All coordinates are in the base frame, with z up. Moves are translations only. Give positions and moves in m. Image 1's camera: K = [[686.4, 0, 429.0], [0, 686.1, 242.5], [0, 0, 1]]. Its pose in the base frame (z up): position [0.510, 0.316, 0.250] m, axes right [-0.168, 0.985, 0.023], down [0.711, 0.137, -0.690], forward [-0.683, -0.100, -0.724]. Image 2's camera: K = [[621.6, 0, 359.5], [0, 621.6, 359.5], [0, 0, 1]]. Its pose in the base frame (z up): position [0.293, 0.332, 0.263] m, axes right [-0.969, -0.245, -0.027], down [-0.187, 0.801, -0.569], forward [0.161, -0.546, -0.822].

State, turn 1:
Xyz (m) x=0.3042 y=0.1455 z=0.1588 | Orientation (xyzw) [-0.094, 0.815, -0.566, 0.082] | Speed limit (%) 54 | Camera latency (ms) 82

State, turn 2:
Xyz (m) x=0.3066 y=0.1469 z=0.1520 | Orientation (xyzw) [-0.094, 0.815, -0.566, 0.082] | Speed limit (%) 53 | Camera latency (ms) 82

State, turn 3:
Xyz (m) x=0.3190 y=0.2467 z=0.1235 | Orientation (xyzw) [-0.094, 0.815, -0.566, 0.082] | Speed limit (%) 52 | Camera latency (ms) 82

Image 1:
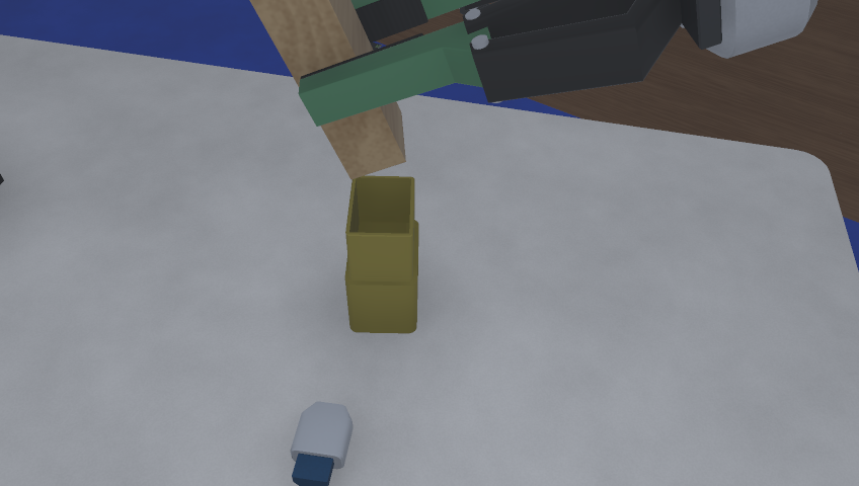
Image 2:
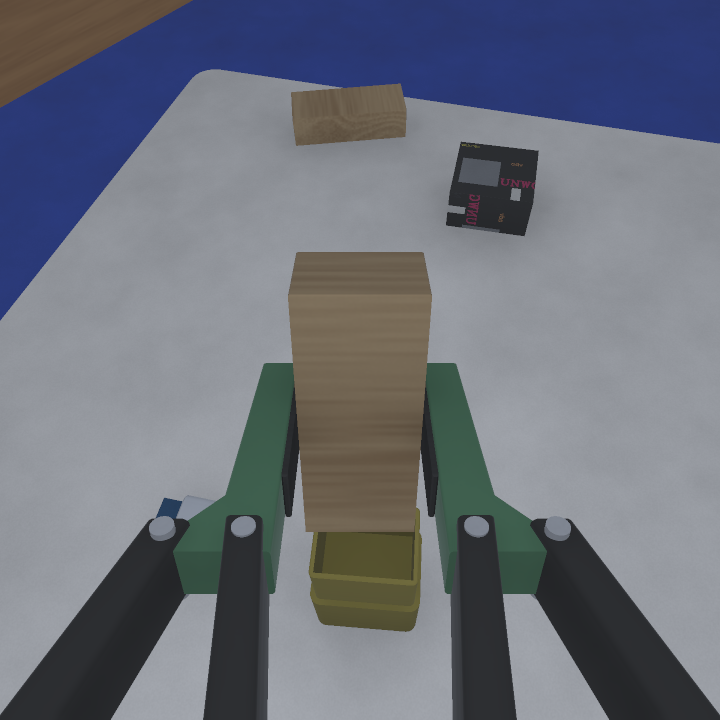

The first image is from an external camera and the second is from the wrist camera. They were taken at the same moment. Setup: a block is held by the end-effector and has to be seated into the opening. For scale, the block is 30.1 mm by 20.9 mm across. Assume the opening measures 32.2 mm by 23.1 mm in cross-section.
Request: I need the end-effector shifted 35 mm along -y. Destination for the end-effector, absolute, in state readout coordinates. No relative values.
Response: x=0.3190 y=0.2117 z=0.1235
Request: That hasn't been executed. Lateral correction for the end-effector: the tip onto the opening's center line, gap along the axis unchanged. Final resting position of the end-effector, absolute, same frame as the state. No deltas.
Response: x=0.3178 y=0.2471 z=0.1235
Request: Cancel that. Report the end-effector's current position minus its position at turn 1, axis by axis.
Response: x=0.0148 y=0.1012 z=-0.0353
